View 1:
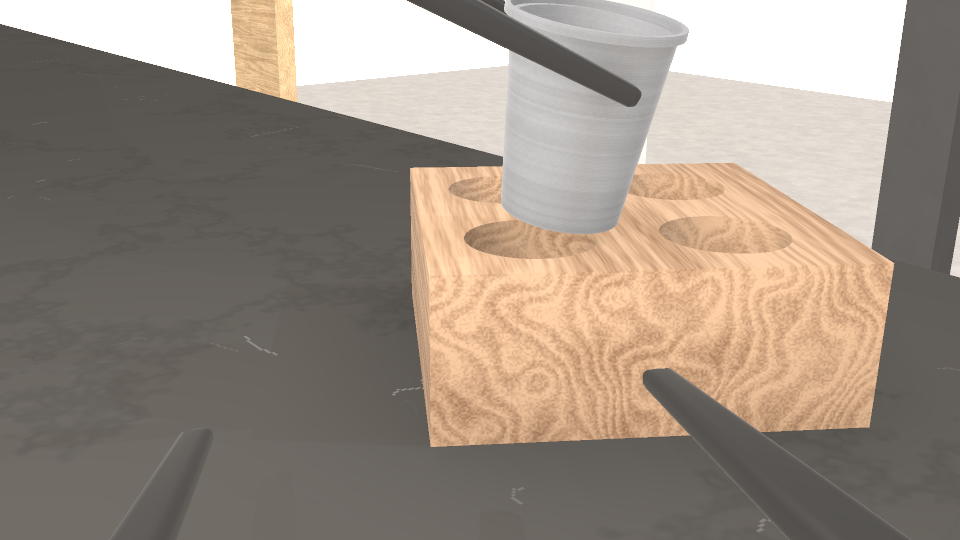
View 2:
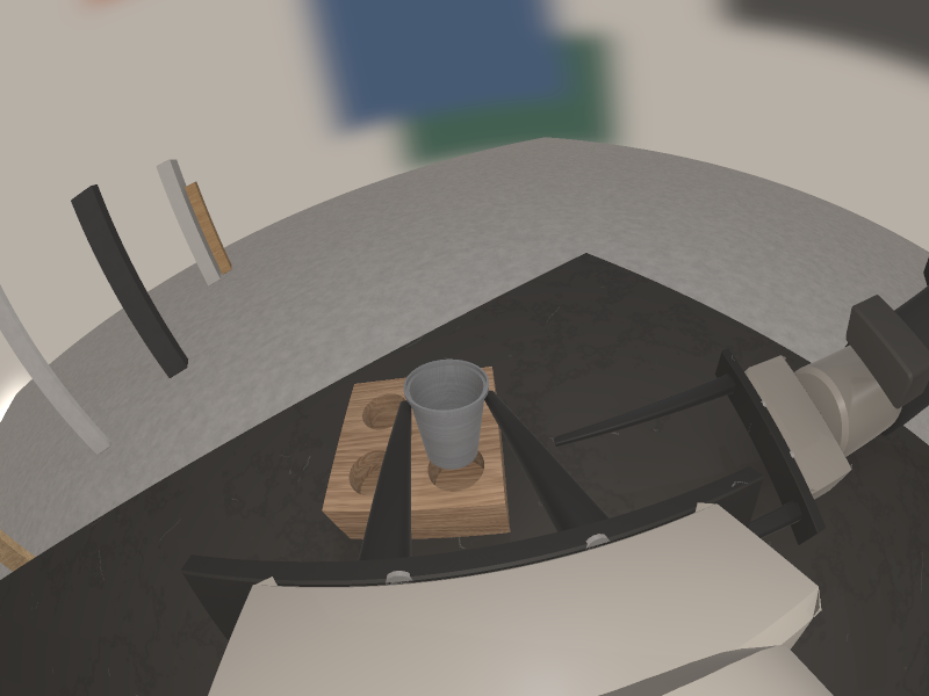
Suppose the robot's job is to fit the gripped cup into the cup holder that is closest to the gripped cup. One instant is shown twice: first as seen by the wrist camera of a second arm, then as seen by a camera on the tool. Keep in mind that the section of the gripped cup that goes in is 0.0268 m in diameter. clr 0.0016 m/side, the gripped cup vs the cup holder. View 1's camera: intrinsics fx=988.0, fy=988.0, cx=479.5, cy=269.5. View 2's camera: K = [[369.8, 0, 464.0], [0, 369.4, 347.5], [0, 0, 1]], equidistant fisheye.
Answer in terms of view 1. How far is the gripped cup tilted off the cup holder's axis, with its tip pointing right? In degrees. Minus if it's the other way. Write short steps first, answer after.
Tip at (559, 209)
30 mm back along its center line: (584, 79)
If it were straight, that would be at (564, 74)
The difference has a component of 19.9 px right
At about 4.7 px/mm, that's 19.9 / 4.7 = 4.2 mm
Its top leans asin(4.2 / 30) = 8° that way, so its tip points left
Answer: -8

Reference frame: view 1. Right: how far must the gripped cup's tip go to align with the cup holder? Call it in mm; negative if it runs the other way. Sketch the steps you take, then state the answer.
Tip at (559, 209), cup holder at (530, 238)
Gap along the axis ≈ 6.4 mm
Pushed straight in, it lands at (558, 236)
Its miss has a component of 28.2 px right
Scale that way ≈ 4.43 px/mm
Offset = 28.2 / 4.43 = 6.4 mm
Answer: -6.4

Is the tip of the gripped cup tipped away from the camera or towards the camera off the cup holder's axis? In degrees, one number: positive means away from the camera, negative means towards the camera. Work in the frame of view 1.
6
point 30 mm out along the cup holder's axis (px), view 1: (533, 105)
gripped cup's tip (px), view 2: (452, 449)
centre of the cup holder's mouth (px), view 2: (455, 466)
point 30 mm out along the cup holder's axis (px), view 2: (443, 432)
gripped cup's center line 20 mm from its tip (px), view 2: (449, 422)
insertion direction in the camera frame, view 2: [0.16, 0.77, 0.62]
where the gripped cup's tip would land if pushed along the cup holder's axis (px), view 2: (454, 456)
